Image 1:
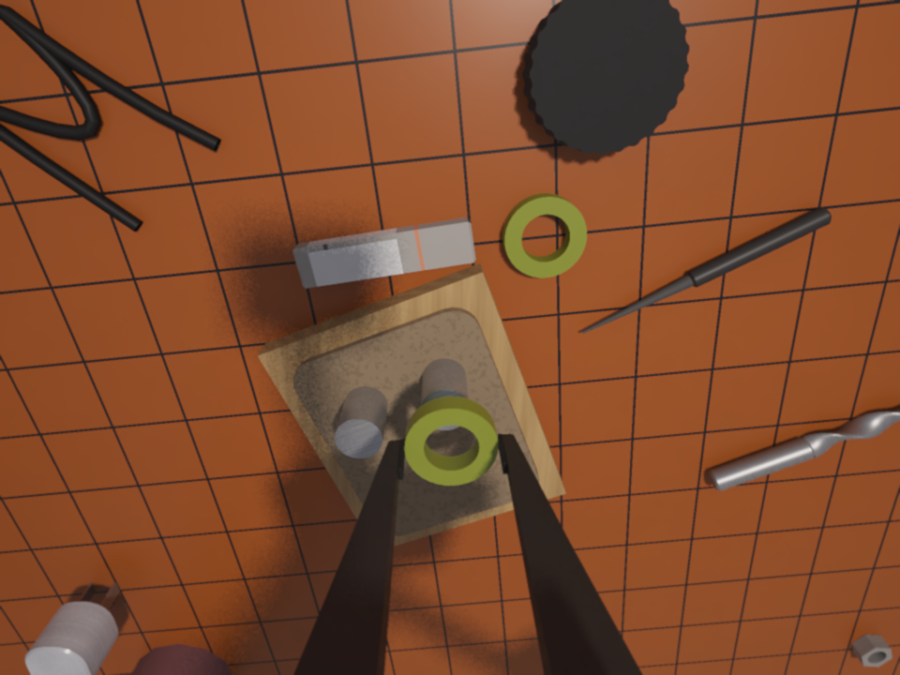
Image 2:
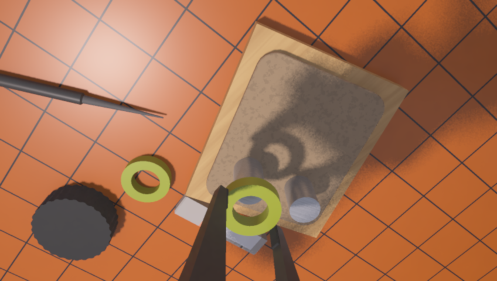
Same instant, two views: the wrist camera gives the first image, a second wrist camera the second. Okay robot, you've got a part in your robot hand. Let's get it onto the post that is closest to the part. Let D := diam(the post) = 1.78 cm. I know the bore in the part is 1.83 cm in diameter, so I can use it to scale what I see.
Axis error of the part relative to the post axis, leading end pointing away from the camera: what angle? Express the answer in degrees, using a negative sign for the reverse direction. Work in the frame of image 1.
0

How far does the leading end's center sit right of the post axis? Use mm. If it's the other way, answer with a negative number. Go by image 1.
2

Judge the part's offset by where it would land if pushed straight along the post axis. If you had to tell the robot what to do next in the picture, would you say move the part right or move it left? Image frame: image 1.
I'd say move it left.
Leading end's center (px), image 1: (450,434)
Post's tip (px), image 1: (445,410)
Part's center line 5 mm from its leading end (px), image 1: (451,443)
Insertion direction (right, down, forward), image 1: [-0.02, -0.43, 0.90]
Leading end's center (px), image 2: (250,202)
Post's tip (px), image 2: (249,191)
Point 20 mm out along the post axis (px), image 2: (251,213)
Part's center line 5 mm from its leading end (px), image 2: (250,208)
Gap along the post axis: 13 mm
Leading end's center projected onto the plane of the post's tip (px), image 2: (248,188)
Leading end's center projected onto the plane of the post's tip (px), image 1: (450,412)
